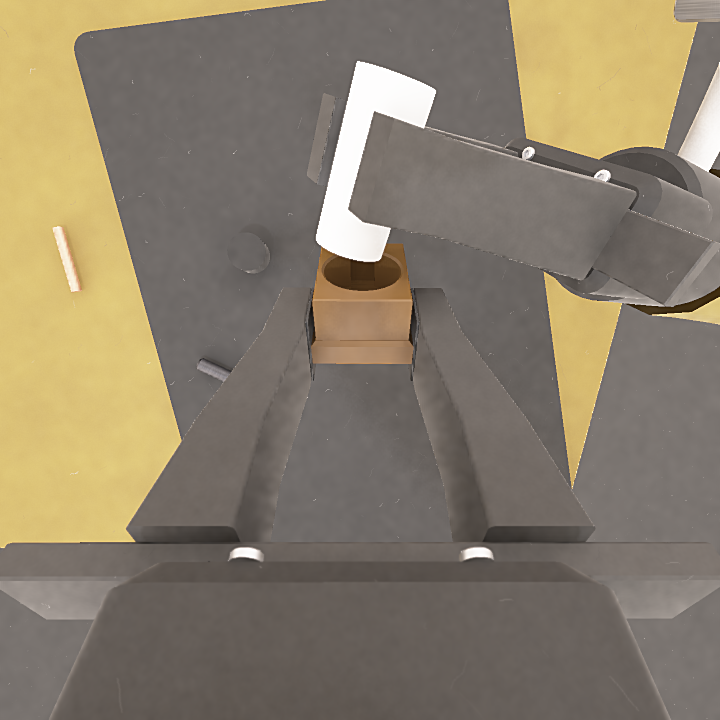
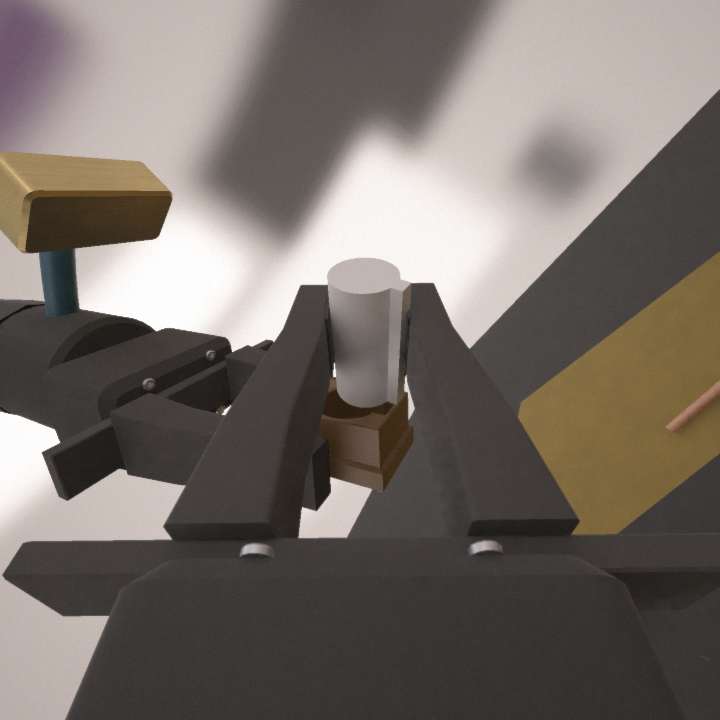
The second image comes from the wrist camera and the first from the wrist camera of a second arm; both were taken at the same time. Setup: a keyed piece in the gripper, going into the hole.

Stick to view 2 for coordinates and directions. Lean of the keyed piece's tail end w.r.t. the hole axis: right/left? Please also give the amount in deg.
right, 1 degree
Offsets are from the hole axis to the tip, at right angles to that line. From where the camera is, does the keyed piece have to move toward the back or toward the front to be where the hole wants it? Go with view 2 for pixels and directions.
front
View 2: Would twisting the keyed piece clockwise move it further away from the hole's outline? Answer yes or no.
Yes
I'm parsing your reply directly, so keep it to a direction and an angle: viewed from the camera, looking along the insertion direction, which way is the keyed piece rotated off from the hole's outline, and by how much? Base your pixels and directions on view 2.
clockwise 6°
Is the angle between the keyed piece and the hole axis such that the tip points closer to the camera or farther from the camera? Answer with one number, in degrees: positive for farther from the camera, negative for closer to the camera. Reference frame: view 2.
19
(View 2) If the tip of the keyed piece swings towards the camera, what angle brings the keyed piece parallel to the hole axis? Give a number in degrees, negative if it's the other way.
19
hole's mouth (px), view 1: (362,268)
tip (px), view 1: (349,246)
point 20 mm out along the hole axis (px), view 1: (362,204)
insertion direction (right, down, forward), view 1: [-0.01, 0.75, 0.67]
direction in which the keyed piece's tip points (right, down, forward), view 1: [-0.29, 0.81, 0.51]
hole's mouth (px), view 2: (349,400)
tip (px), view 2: (366,385)
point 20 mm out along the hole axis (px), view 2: (346,349)
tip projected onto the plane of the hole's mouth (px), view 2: (366,397)
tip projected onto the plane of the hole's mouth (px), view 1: (349,260)
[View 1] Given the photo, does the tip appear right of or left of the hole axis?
left
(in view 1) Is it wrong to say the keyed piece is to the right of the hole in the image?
Yes
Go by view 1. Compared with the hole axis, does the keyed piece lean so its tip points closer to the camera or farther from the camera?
closer
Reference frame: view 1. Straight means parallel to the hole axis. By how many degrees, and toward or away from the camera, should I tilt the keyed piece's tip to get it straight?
9 degrees, away from the camera.
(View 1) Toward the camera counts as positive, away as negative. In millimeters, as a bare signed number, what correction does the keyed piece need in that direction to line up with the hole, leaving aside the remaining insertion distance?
4.8
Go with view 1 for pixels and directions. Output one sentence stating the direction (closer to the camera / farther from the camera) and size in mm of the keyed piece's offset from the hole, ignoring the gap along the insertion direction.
The keyed piece is 4.8 mm farther from the camera.
